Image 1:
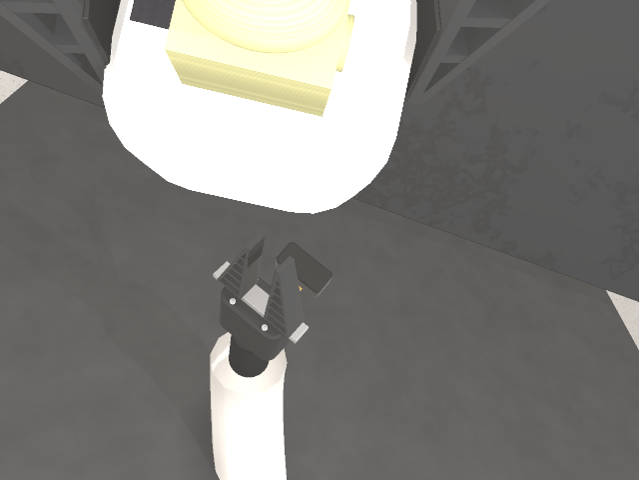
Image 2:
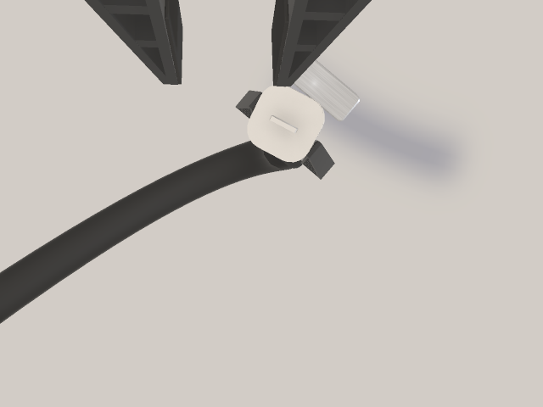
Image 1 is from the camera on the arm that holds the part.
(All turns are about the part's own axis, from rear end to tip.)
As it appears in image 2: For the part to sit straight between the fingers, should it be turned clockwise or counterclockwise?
clockwise

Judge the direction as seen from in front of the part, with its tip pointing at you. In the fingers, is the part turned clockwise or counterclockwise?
counterclockwise

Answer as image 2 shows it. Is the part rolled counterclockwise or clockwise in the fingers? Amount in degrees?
12° counterclockwise
